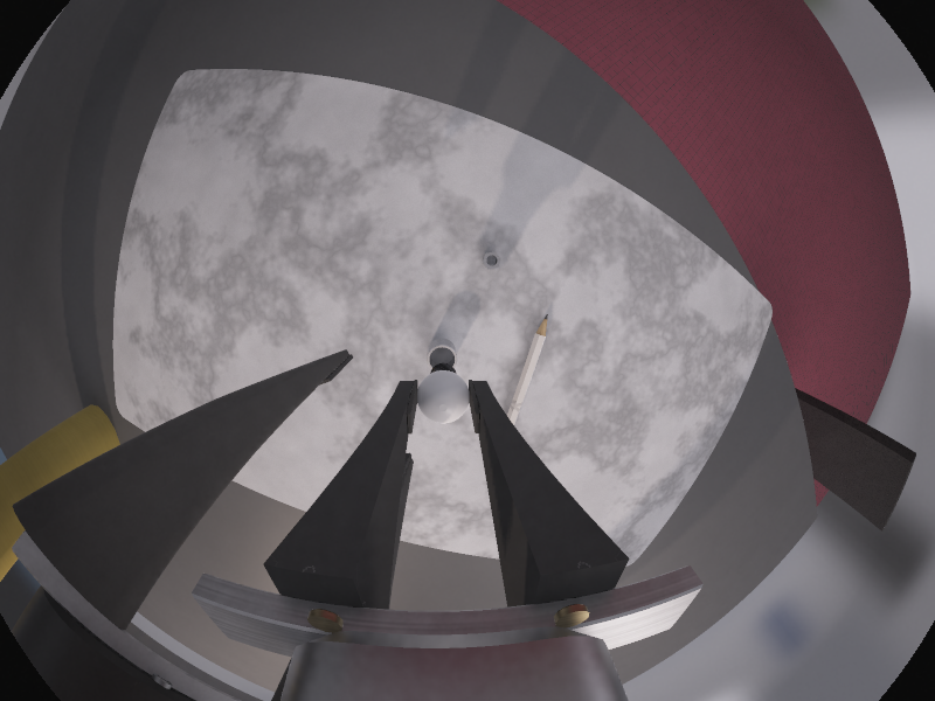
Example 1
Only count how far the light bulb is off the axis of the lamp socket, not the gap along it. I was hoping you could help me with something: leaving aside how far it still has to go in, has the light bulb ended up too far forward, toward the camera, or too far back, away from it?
back
